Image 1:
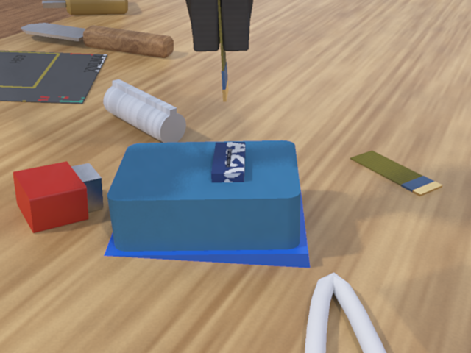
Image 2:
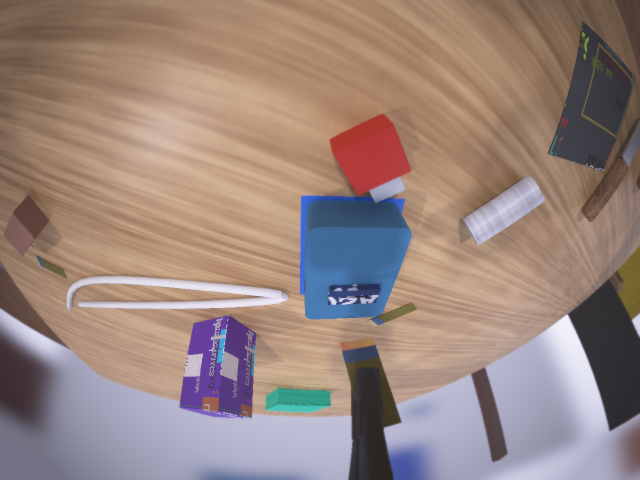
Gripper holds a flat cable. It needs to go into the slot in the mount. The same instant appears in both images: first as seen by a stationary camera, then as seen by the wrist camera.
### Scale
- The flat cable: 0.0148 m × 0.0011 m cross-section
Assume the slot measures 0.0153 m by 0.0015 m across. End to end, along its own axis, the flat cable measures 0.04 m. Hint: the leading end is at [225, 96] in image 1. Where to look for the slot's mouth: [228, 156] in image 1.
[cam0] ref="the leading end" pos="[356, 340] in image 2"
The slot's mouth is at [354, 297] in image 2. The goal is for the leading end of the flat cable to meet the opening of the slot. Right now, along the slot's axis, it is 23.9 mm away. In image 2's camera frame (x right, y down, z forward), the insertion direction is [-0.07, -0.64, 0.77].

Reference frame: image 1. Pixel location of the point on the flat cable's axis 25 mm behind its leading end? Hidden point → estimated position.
[221, 19]
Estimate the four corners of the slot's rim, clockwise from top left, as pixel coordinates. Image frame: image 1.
[227, 147], [231, 147], [230, 166], [225, 166]
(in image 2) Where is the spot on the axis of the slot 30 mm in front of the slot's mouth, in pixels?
[364, 352]
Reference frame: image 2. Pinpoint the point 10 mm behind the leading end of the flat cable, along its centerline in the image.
[362, 360]
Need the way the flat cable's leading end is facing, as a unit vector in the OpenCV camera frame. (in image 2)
[-0.18, -0.62, 0.76]
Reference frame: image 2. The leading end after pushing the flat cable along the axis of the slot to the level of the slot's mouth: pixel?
[349, 297]
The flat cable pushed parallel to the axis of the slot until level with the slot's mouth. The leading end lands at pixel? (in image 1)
[228, 160]
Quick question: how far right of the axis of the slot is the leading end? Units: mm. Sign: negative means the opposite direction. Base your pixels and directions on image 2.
-2.6
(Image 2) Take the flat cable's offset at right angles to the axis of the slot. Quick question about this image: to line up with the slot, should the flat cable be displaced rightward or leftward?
It should be displaced rightward.
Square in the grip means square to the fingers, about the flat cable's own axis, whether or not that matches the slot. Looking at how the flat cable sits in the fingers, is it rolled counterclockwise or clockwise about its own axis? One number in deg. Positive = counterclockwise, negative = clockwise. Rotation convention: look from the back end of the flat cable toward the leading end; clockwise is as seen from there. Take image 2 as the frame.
0
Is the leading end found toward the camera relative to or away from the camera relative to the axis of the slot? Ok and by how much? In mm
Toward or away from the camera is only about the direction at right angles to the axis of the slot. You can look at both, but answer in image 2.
Toward, 0.6 mm
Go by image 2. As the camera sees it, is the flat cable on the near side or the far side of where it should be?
the near side
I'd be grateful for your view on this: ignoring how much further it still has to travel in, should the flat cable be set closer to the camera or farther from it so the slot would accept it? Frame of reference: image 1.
farther
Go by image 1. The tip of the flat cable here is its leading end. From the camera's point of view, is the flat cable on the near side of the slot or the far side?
The near side.
